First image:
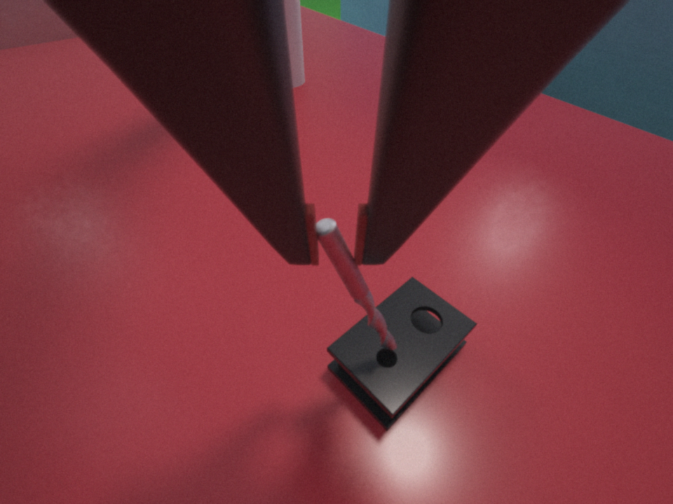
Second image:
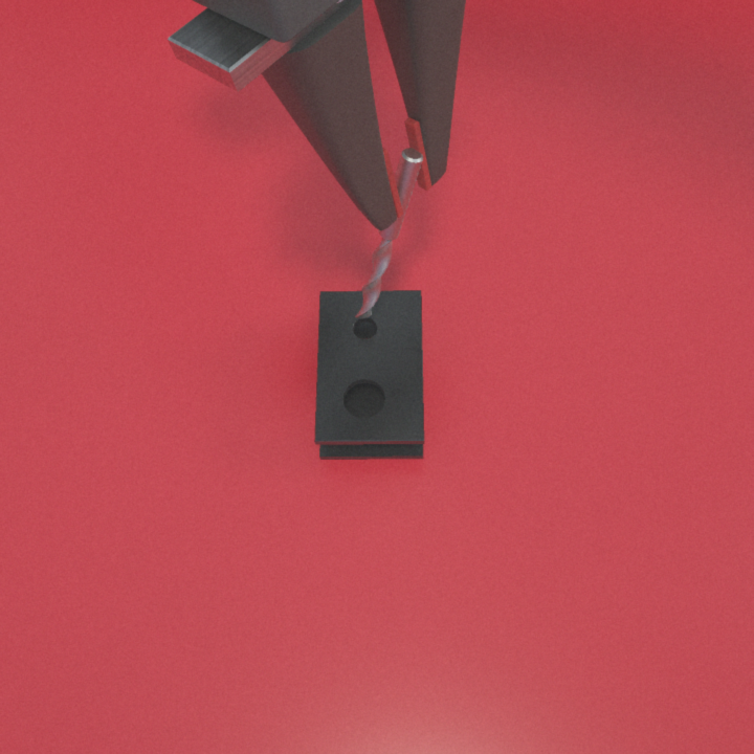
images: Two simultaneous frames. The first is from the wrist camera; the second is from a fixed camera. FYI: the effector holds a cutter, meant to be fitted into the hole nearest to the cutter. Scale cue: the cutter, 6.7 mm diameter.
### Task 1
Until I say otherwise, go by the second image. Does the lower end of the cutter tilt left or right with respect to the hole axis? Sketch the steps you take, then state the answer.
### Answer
Lower end at (363, 315)
50 mm back along its center line: (395, 212)
If it were straight, that would be at (355, 240)
The difference has a component of 43.1 px right
At about 3.16 px/mm, that's 43.1 / 3.16 = 13.6 mm
Its top leans asin(13.6 / 50) = 16° that way, so its lower end points left
=> Left
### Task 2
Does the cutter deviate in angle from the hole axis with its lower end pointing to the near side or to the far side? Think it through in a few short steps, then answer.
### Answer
Lower end at (363, 315)
50 mm back along its center line: (395, 212)
If it were straight, that would be at (355, 240)
The difference has a component of 30.0 px to the far side
At about 2.67 px/mm, that's 30.0 / 2.67 = 11.2 mm
Its top leans asin(11.2 / 50) = 13° that way, so its lower end points to the near side
=> Near side
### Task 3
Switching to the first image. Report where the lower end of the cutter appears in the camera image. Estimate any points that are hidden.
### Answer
(389, 346)
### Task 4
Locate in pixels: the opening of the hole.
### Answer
(386, 357)
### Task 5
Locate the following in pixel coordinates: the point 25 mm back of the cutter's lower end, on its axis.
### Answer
(372, 315)
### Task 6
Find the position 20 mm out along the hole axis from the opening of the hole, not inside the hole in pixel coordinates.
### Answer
(392, 334)
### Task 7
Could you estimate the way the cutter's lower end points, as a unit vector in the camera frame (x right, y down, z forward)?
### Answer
[0.35, 0.65, 0.68]
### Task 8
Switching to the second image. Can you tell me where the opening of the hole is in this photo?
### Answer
(364, 328)
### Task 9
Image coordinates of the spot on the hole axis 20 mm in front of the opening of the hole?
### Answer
(362, 302)
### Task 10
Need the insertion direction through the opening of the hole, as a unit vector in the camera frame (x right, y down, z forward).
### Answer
[0.04, 0.39, 0.92]
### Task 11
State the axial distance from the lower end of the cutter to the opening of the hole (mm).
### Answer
10.5
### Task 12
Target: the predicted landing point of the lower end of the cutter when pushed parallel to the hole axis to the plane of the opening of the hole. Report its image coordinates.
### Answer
(365, 327)
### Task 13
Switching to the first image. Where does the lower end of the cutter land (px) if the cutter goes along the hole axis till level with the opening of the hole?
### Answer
(386, 357)
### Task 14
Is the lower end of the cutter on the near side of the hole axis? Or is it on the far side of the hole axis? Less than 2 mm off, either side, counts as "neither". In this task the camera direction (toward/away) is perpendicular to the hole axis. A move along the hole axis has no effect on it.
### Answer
neither
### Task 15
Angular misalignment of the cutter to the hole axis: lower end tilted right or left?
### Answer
Right
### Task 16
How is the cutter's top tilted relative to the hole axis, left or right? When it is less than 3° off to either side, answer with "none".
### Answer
Left
